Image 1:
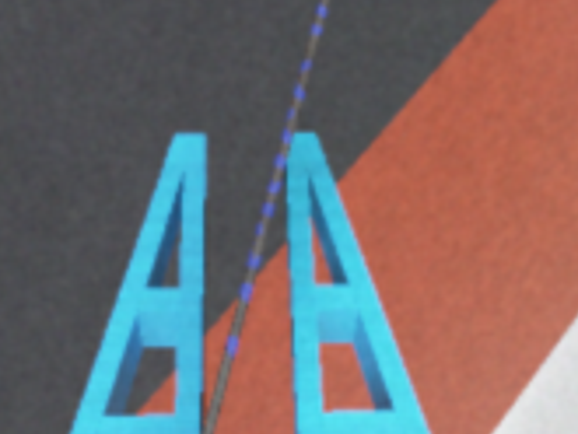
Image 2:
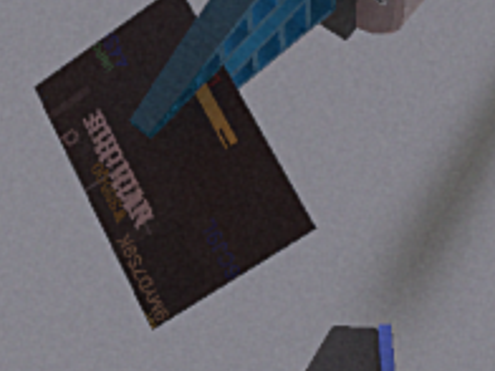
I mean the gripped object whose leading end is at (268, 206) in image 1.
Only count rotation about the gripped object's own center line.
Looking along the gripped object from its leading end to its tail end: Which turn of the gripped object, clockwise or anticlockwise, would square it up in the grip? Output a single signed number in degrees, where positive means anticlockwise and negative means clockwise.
-17.5
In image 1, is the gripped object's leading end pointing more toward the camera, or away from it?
Away
